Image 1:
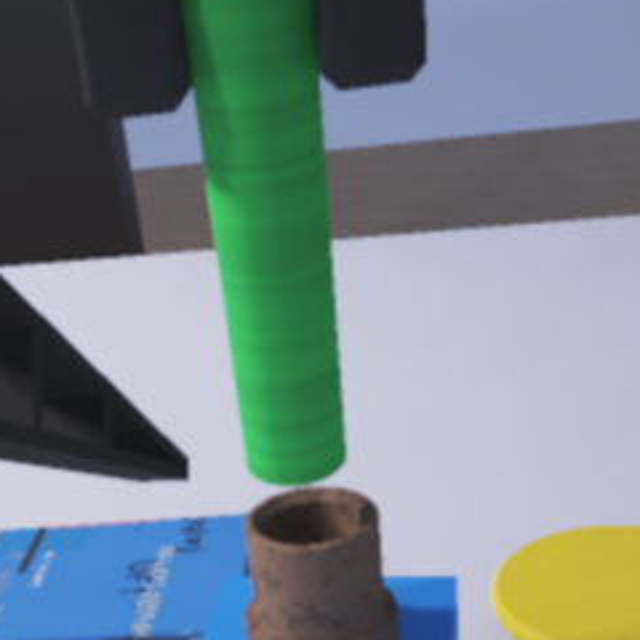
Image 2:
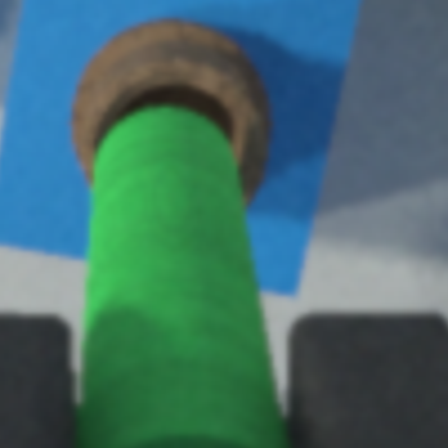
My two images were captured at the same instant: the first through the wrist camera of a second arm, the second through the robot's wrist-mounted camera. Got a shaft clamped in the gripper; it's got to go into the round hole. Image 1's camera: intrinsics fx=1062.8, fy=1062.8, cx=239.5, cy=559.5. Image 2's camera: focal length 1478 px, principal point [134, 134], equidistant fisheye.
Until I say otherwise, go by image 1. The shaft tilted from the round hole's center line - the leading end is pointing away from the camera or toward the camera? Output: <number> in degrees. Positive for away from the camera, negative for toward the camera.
+8

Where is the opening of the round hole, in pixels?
[310, 515]

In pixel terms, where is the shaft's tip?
[296, 458]

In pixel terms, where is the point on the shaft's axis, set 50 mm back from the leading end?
[259, 111]

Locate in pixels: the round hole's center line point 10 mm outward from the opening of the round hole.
[304, 456]

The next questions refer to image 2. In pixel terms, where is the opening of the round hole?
[175, 152]

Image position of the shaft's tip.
[165, 176]

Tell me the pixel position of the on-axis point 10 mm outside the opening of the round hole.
[177, 171]

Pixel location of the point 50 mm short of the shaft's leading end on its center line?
[178, 408]

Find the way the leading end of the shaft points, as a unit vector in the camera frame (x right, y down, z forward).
[0.00, -0.32, 0.95]

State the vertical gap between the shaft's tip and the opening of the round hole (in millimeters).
10.1 mm

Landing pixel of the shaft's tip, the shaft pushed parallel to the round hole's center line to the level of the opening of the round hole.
[163, 156]

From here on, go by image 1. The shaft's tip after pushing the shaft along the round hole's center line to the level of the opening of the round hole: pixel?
[302, 517]

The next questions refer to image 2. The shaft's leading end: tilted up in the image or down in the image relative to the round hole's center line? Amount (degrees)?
Up, 8°

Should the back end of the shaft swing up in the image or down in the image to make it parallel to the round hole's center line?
Up
